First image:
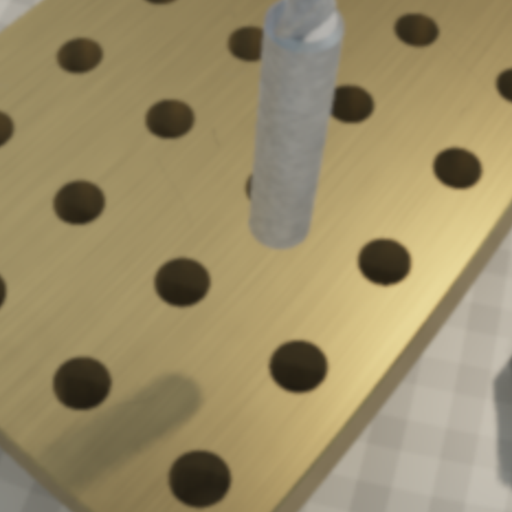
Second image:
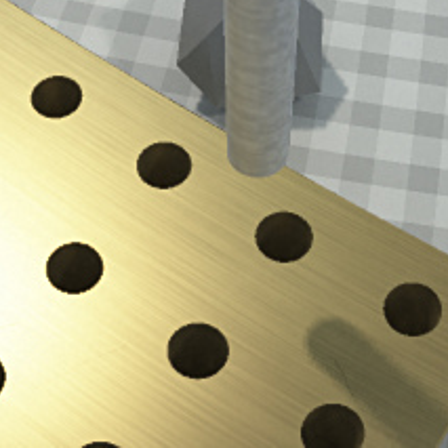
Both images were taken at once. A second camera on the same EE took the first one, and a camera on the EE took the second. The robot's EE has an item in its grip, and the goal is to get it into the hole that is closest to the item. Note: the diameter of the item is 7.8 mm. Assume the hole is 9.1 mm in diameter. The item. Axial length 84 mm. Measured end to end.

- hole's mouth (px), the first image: (298, 366)
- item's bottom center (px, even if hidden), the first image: (279, 226)
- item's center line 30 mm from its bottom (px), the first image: (298, 71)
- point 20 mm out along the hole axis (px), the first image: (306, 311)
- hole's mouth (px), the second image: (284, 236)
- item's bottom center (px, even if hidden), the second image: (257, 154)
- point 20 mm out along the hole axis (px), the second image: (293, 174)
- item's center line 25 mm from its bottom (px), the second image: (261, 27)
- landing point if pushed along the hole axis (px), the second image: (248, 262)
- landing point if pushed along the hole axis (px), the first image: (271, 331)
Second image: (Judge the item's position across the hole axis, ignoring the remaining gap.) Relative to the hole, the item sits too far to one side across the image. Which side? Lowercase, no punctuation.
left
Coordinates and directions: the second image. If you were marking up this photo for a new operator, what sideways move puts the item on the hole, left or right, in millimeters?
Right, 5 mm
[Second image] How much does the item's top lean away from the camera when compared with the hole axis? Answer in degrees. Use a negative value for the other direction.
+2
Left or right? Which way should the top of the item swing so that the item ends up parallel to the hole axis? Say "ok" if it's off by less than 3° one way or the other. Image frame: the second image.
ok
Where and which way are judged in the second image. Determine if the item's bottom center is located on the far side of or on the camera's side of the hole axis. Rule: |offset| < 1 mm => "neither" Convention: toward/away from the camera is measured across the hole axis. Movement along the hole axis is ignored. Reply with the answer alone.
camera's side
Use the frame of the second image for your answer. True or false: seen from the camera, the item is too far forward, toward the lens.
True
